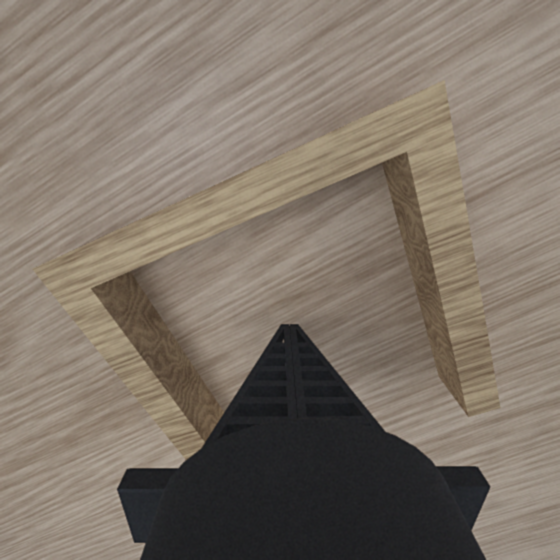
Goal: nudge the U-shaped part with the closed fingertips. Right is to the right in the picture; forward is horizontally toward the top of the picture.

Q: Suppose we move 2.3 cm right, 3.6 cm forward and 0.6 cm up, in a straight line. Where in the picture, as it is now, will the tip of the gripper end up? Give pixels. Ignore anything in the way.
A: [339, 269]

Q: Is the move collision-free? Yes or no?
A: Yes

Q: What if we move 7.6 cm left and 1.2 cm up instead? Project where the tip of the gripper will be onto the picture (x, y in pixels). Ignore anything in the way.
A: [135, 343]

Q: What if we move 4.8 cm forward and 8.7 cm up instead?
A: [310, 361]

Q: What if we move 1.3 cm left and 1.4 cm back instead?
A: [266, 350]
